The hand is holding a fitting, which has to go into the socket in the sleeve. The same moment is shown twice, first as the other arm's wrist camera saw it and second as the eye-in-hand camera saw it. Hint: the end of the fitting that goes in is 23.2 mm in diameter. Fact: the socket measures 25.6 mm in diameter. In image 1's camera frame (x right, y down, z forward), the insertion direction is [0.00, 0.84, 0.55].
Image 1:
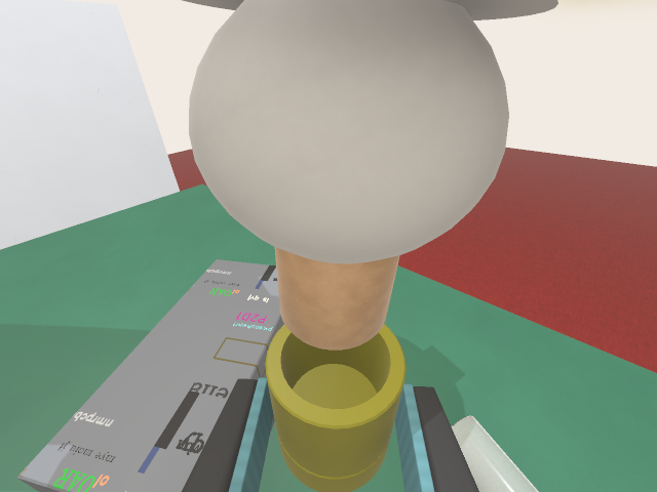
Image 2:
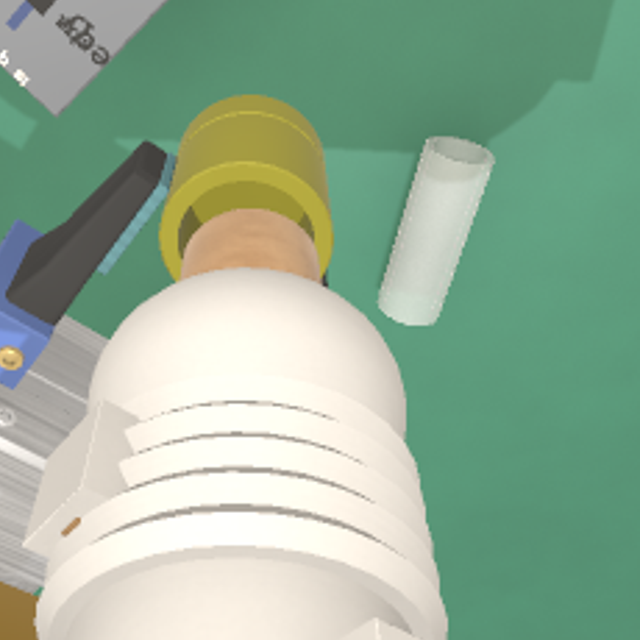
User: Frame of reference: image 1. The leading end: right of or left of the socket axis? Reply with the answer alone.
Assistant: Left

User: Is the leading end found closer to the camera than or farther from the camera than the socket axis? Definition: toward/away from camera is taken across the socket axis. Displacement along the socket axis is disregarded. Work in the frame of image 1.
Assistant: Farther

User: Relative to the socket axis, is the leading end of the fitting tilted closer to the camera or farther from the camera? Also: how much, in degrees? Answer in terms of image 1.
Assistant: 2° farther

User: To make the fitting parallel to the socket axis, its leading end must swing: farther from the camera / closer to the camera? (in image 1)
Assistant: Closer

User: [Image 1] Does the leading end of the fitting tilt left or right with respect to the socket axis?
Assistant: Left

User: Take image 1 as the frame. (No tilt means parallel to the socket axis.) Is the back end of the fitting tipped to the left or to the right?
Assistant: right
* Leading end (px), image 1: (333, 306)
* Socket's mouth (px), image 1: (335, 353)
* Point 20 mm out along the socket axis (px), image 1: (337, 289)
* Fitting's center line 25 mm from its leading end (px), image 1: (340, 205)
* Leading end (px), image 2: (250, 265)
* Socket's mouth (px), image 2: (246, 244)
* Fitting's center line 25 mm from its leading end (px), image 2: (248, 360)
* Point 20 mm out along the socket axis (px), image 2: (242, 304)
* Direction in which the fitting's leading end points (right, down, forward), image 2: [0.01, -0.63, 0.78]
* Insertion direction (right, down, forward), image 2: [0.03, -0.59, 0.81]
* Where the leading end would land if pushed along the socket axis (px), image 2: (252, 230)
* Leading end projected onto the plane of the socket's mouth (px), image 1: (332, 343)

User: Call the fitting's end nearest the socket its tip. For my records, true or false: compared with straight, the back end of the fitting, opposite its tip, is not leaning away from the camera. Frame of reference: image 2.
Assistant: False
